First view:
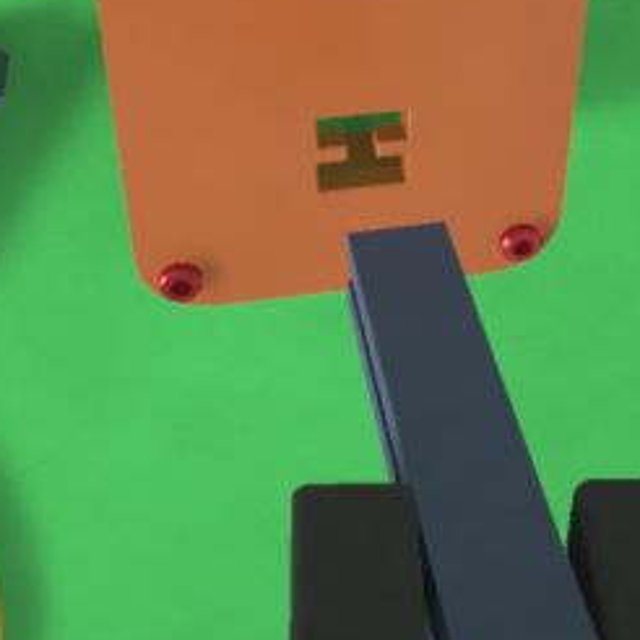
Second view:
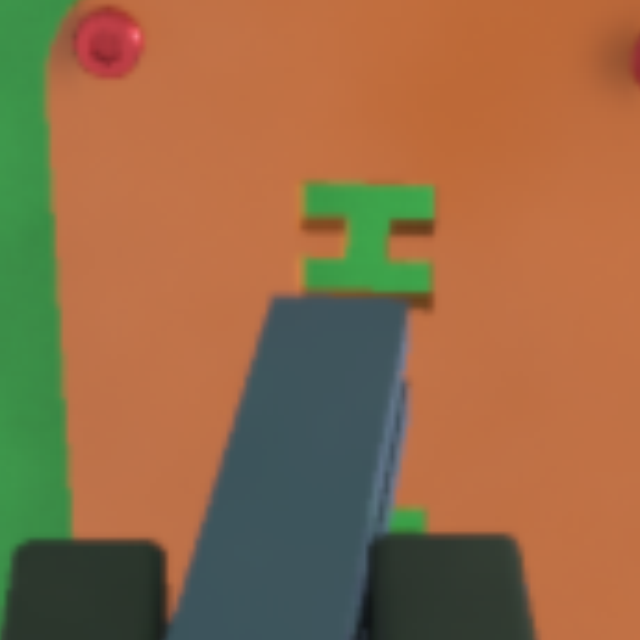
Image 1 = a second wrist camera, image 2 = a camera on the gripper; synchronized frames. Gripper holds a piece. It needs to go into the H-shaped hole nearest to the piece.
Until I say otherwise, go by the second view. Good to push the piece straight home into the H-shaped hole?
Yes. It's lined up and straight, so slide it straight in.

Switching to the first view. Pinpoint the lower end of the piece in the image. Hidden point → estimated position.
(394, 259)

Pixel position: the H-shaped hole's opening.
(363, 152)

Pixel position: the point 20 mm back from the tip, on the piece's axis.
(437, 406)

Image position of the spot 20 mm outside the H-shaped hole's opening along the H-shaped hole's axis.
(395, 265)

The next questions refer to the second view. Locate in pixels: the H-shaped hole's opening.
(365, 247)

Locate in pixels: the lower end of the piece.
(341, 355)

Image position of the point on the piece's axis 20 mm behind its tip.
(310, 483)

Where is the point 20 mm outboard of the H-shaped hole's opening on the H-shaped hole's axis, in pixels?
(341, 356)

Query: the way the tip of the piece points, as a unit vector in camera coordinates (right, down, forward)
[0.14, -0.50, 0.86]

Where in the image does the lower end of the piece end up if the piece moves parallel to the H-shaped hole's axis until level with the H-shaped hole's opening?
(365, 250)

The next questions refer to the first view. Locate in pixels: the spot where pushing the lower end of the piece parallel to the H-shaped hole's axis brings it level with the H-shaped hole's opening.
(363, 150)
